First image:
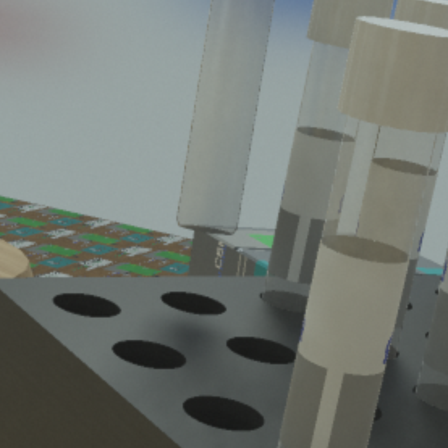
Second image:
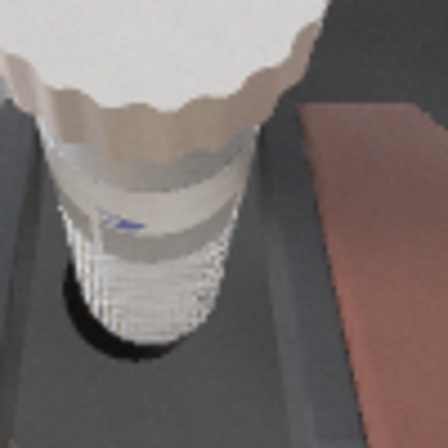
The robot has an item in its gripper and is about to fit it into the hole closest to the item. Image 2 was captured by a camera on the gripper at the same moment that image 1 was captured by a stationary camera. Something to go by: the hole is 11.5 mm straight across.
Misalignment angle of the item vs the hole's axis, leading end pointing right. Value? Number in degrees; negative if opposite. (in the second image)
9
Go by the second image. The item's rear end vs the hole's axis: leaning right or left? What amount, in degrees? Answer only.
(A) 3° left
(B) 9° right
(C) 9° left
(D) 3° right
C
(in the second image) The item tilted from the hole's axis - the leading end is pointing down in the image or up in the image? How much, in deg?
down, 1°
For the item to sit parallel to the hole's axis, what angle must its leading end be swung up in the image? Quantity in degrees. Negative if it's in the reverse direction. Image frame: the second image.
1
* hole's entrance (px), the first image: [193, 303]
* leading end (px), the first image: [205, 229]
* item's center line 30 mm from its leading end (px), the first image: [234, 55]
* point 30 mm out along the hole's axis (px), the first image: [225, 134]
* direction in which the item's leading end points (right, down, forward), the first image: [-0.15, 0.99, 0.08]
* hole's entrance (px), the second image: [133, 290]
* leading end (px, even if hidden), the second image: [150, 274]
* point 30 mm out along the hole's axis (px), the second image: [197, 248]
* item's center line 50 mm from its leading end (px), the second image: [149, 171]
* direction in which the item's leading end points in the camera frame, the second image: [0.07, 0.24, 0.97]
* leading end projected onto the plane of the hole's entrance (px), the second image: [125, 291]
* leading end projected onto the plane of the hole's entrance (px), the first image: [192, 301]
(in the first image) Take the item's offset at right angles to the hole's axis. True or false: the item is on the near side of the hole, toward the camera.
False
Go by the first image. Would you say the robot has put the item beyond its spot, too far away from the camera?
Yes
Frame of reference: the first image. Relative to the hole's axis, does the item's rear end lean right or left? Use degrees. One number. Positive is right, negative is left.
-1
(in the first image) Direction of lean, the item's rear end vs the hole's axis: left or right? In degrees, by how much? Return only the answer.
left, 1°
